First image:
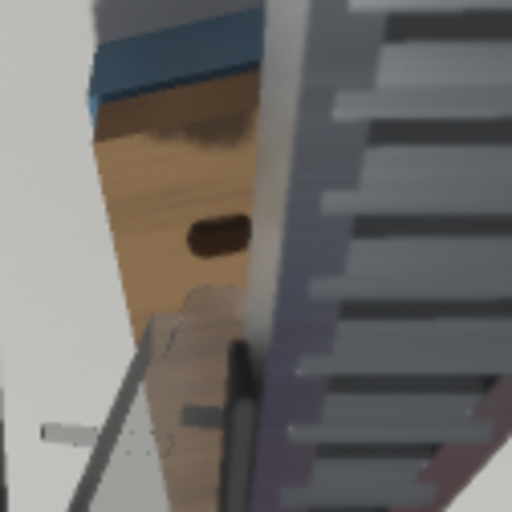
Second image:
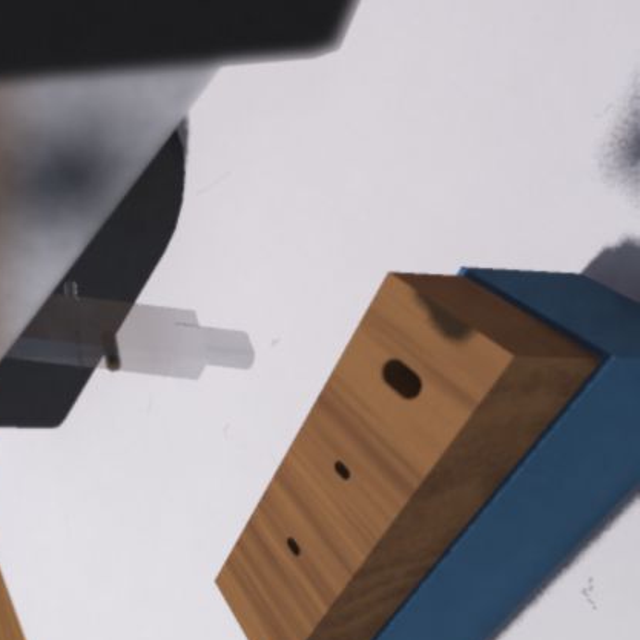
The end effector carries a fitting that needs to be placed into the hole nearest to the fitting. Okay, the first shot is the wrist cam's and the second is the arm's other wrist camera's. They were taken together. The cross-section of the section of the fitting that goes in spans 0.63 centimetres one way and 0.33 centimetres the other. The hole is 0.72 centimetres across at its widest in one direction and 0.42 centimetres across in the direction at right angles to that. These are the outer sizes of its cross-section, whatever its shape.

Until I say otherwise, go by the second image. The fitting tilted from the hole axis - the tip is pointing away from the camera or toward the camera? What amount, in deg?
Toward, 10 degrees
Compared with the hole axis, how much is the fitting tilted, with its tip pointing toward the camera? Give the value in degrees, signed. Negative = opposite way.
10
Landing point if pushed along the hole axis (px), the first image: [216, 197]
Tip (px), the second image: [246, 350]
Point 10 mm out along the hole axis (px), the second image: [340, 376]
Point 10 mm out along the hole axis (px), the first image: [223, 273]
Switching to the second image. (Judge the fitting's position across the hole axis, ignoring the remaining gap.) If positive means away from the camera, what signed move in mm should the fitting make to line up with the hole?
+2.4 mm
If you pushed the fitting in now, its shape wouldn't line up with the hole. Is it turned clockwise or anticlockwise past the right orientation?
It's turned clockwise past it.
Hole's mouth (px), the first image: [221, 235]
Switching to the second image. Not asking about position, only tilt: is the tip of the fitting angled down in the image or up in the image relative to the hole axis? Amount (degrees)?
Down, 5 degrees
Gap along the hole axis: 27.0 mm
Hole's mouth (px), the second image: [400, 378]
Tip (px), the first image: [222, 302]
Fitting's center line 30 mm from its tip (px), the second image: [32, 325]
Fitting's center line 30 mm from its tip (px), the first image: [155, 489]
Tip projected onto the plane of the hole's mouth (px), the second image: [415, 356]
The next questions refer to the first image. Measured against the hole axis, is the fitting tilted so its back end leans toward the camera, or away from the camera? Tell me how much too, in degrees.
Away, 2 degrees
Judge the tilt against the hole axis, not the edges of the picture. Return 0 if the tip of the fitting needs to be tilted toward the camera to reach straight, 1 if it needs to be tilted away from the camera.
1
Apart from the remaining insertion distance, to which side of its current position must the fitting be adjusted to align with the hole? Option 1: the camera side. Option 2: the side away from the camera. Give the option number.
2
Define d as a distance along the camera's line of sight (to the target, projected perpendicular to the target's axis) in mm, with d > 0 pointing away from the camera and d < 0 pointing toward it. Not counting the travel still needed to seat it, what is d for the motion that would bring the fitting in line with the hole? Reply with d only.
4.2
